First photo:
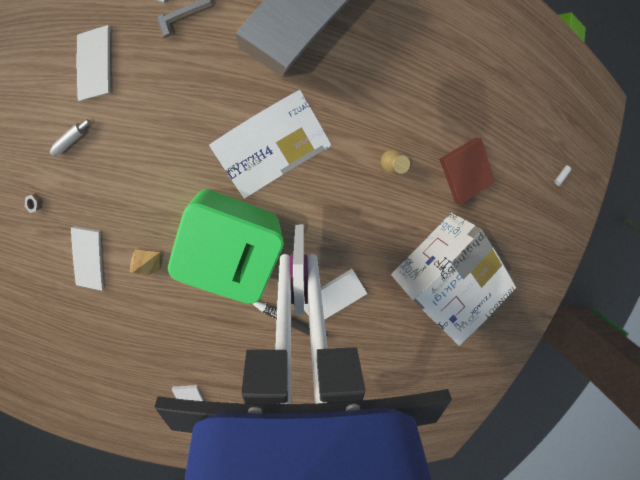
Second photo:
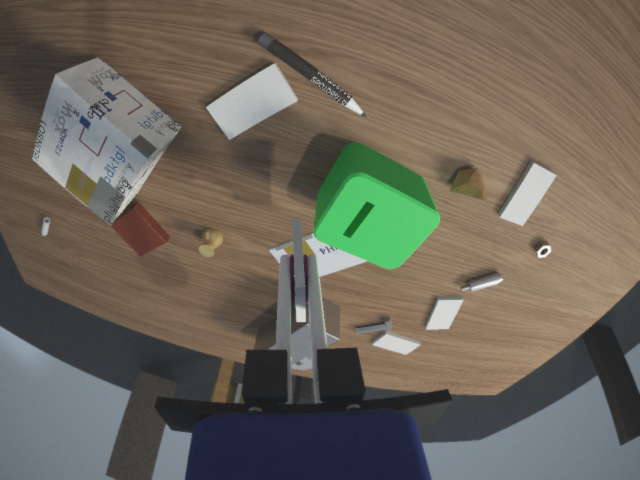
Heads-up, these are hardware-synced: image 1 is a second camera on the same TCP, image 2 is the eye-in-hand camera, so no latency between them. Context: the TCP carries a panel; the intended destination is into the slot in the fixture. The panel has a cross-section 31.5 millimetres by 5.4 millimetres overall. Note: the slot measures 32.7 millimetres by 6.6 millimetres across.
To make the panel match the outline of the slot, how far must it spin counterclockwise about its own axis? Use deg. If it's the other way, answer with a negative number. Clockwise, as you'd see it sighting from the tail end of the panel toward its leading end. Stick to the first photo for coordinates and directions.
-24
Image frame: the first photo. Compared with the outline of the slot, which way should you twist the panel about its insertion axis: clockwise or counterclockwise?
Twist it clockwise.
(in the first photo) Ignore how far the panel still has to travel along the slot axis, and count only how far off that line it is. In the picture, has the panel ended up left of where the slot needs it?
No
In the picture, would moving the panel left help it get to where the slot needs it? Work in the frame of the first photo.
Yes
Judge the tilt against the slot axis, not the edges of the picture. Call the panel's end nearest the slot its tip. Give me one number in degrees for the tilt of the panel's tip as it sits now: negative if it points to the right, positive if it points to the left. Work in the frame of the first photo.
-8°
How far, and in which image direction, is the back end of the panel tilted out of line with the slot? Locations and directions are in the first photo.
8° to the left
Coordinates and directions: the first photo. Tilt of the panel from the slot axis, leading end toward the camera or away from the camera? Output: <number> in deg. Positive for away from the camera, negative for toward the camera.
-1
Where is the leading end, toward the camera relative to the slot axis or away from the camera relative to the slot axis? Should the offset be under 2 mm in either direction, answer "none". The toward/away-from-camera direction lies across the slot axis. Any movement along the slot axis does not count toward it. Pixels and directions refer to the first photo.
Toward
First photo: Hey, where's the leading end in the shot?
(299, 245)
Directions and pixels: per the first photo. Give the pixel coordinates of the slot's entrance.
(242, 263)
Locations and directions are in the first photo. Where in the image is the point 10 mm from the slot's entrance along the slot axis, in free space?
(242, 269)
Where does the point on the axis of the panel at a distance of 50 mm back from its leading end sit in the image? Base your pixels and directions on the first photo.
(298, 280)
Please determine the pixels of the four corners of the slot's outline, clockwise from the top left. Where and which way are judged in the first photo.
(246, 242), (254, 245), (240, 283), (231, 280)
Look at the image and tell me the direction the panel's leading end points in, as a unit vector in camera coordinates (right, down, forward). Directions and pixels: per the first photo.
[-0.05, -0.38, 0.92]
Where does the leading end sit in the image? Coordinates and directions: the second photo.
(296, 236)
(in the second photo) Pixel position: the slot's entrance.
(358, 220)
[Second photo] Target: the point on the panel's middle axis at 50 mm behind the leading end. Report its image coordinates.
(299, 291)
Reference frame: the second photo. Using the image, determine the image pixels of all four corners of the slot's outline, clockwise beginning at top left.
(366, 201), (375, 205), (350, 238), (342, 234)
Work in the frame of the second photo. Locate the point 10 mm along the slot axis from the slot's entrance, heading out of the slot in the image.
(358, 229)
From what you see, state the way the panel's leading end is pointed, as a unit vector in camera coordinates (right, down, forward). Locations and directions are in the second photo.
[-0.09, -0.64, 0.77]
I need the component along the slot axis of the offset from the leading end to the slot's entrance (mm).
4.9 mm
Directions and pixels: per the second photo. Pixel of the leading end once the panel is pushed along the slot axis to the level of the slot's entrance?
(297, 232)
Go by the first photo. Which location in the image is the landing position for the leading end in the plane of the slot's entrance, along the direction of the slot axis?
(298, 243)
